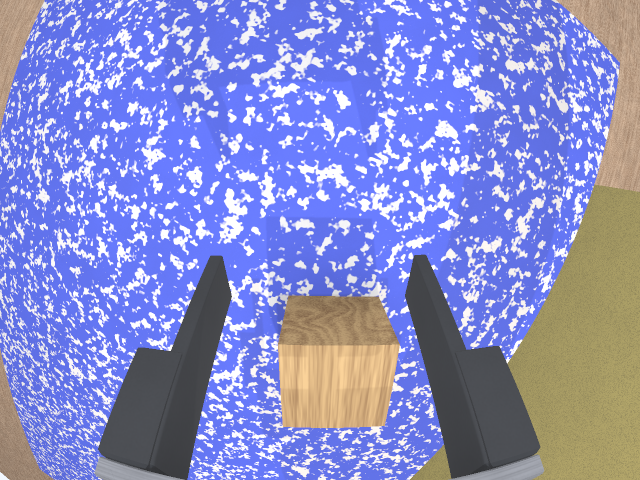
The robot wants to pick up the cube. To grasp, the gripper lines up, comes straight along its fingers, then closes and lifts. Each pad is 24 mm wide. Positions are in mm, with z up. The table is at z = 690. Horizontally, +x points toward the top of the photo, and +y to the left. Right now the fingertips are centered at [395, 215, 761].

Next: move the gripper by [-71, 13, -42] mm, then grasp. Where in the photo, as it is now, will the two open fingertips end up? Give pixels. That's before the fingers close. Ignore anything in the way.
[238, 355] and [359, 356]

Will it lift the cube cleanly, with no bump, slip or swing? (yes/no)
no

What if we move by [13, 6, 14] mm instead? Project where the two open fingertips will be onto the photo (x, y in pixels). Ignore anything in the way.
[201, 255] and [405, 254]

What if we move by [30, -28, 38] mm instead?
[280, 223] and [524, 224]

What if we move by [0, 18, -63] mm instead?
[228, 240] and [352, 240]

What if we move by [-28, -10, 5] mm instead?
[252, 338] and [424, 335]
